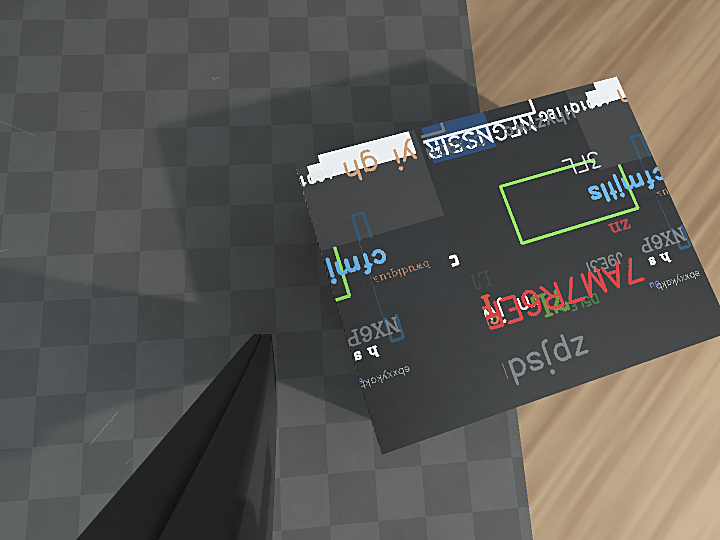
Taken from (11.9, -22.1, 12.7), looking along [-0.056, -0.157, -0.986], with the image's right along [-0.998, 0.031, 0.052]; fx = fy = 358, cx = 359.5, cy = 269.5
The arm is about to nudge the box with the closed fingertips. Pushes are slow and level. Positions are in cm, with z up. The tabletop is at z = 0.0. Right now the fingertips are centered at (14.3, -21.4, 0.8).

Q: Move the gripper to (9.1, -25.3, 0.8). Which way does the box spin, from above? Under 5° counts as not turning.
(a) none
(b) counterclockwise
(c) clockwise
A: c

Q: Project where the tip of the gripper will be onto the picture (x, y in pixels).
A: (419, 233)

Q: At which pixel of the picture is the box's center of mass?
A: (486, 258)
